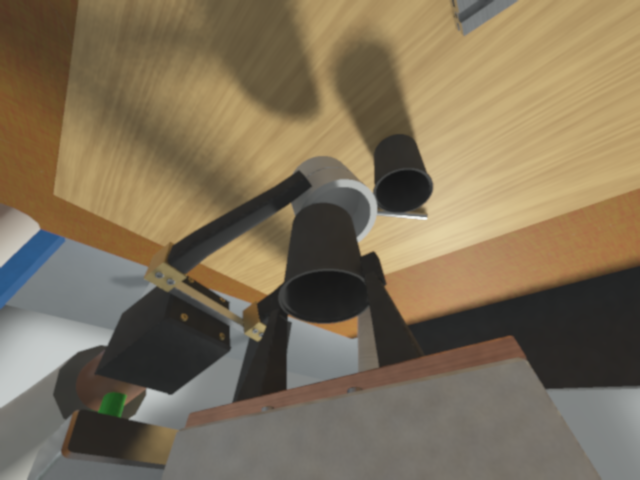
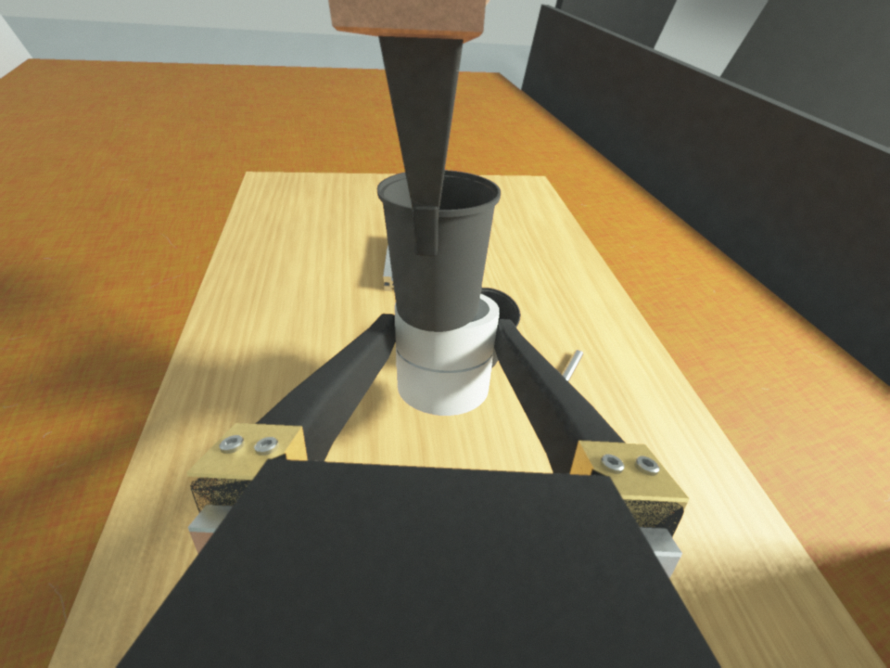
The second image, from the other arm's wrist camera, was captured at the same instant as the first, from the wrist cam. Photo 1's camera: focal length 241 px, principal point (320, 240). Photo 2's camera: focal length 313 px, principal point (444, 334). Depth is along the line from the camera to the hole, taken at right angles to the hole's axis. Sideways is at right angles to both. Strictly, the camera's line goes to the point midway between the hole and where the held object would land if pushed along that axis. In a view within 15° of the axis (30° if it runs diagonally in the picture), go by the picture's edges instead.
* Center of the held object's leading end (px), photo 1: (322, 228)
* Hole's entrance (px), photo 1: (338, 218)
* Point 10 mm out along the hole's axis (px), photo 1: (343, 226)
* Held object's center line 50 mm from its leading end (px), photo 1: (325, 288)
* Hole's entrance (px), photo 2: (446, 305)
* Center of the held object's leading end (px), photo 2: (437, 304)
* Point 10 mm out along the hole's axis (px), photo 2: (447, 288)
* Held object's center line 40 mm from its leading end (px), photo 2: (438, 229)
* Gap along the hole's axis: 5.3 mm
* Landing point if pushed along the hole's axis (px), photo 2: (437, 314)
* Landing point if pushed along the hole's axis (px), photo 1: (320, 224)
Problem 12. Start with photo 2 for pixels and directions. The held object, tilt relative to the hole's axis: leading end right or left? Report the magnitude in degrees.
Right, 0.6 degrees
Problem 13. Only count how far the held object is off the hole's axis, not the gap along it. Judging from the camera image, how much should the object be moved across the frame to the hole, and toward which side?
5.1 mm toward the right
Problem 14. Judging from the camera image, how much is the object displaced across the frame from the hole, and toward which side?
5.1 mm toward the left
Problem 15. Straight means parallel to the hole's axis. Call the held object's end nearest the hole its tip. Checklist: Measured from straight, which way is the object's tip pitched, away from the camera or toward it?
The tip is pitched 14.4° away from the camera.
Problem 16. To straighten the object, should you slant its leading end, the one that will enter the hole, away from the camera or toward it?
toward
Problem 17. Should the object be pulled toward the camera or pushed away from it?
pushed
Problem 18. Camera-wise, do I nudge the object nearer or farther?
farther
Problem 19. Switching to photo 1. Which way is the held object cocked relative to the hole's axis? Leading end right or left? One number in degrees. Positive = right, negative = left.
14.3
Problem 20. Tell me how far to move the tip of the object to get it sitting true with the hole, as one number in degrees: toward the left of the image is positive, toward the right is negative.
14.3°
